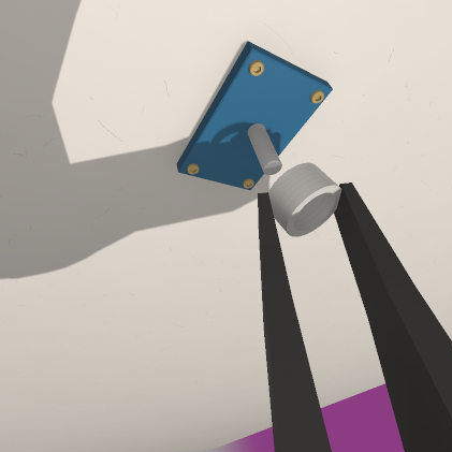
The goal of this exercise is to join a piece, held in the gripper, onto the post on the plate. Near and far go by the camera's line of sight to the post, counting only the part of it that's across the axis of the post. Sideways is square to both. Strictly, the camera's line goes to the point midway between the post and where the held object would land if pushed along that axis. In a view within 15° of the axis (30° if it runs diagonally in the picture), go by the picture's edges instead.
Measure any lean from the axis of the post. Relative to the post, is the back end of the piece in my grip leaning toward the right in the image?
Yes

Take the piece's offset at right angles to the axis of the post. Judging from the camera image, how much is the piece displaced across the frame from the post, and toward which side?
3.7 mm toward the right

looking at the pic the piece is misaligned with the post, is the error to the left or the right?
to the right

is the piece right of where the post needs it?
yes
